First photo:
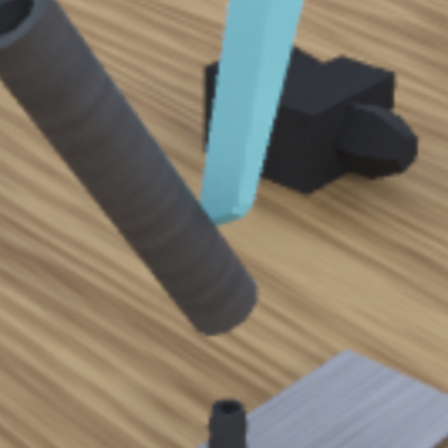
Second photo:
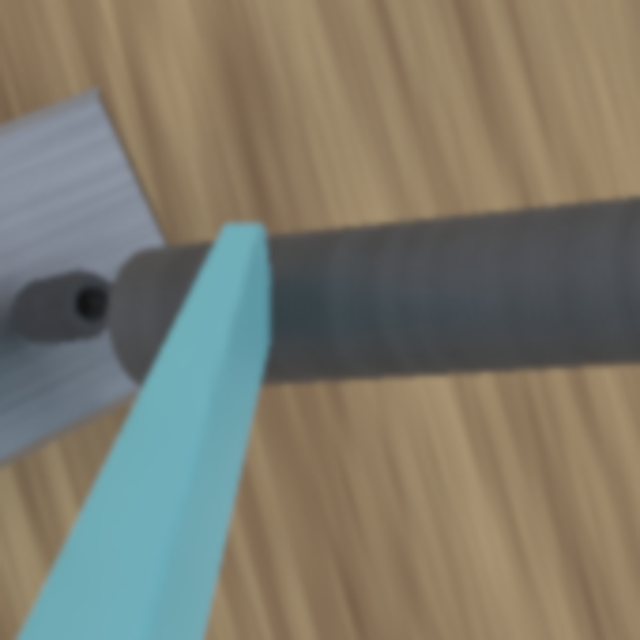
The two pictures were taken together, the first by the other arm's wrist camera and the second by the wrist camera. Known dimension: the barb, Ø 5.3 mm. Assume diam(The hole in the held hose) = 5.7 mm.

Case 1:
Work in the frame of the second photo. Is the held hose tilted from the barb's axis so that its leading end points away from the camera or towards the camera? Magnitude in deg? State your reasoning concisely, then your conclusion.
Leading end at [152, 319]
30 mm back along its center line: [573, 285]
If it were straight, that would be at [351, 295]
The difference has a component of 263.6 px away from the camera
At about 16.41 px/mm, that's 263.6 / 16.41 = 16.1 mm
Its back end leans asin(16.1 / 30) = 32° that way, so its leading end points towards the camera
=> Towards, 32°

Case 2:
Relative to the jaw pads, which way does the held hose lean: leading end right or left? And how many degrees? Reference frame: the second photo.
Left, 64°
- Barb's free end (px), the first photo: [228, 407]
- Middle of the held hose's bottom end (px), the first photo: [225, 306]
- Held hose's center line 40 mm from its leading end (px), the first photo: [44, 62]
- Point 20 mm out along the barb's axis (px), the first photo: [230, 267]
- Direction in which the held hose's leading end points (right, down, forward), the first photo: [0.45, 0.49, 0.75]
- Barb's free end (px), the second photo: [92, 303]
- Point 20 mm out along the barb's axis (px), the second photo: [187, 288]
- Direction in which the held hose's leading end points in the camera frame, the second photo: [-0.90, 0.10, 0.43]
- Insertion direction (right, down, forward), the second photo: [-0.52, 0.10, 0.85]
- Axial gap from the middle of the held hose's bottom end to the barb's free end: 13.8 mm
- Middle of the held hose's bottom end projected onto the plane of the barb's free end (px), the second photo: [90, 326]
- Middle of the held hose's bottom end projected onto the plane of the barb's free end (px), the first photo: [223, 400]

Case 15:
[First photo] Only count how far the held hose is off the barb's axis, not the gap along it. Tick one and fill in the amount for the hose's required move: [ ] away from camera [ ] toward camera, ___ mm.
Toward camera, 1.6 mm

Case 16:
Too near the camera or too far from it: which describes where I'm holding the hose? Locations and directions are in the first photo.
Too far from it.
